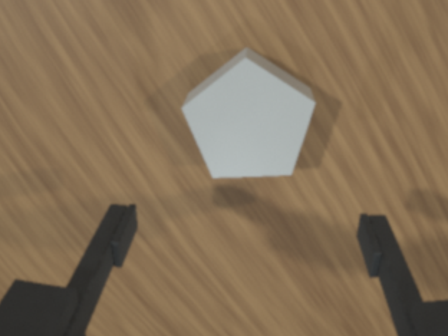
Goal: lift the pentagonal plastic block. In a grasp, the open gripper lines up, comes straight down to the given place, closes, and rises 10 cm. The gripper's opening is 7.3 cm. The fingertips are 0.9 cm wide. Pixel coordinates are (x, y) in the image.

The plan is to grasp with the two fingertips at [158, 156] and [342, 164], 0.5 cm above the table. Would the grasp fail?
No.
